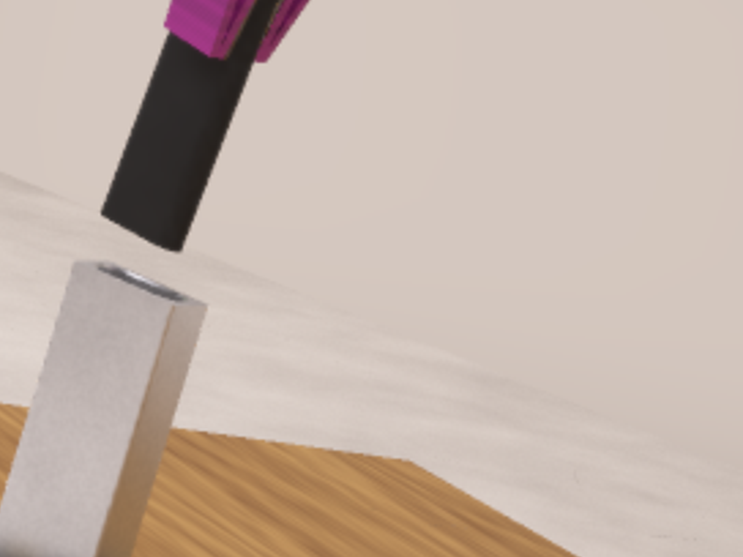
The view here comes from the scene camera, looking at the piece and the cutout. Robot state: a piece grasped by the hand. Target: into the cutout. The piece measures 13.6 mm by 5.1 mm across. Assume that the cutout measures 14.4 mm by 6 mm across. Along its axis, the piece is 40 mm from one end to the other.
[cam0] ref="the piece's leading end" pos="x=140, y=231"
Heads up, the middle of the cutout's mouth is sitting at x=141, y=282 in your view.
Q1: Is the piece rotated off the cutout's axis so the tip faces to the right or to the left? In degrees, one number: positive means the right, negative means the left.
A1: -4
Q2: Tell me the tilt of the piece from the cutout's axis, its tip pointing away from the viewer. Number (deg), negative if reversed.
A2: 2
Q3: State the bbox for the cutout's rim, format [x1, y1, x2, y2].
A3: [96, 264, 186, 301]
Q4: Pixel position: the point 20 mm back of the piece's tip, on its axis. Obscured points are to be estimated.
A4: x=191, y=98
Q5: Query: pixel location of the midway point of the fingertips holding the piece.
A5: x=215, y=44
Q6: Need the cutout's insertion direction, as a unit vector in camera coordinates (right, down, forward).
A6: [-0.27, 0.95, 0.15]
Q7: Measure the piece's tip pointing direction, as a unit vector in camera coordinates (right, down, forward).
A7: [-0.32, 0.93, 0.19]
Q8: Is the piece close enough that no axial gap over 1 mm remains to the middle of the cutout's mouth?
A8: no
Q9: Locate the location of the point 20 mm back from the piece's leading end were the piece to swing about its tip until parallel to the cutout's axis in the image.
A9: x=182, y=94
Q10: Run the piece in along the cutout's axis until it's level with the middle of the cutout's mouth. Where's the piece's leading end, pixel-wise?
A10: x=126, y=276
